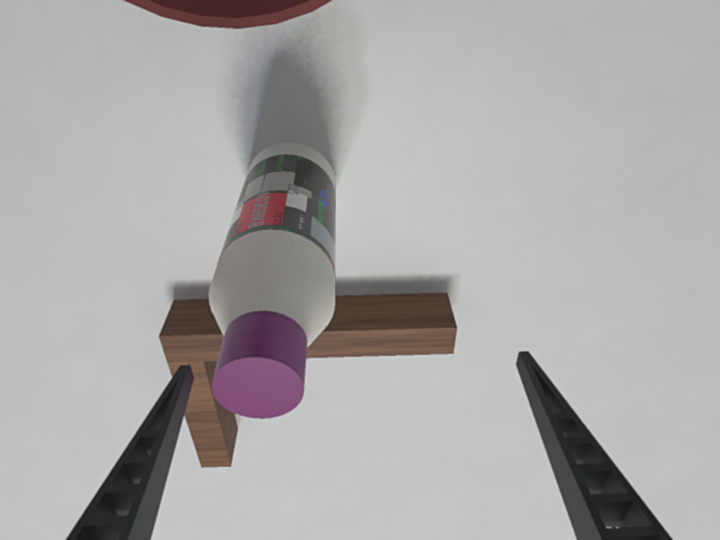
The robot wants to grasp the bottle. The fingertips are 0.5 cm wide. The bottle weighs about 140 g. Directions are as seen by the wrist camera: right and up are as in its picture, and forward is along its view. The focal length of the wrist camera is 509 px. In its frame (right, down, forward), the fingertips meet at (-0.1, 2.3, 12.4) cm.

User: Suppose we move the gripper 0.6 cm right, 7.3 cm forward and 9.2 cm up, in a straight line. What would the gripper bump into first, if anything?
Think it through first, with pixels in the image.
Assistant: Path of the gripper's tip: (355, 364) to (372, 90)
Height above the table: 15.8 cm to 4.5 cm
Nothing is in the way.
Answer: Nothing
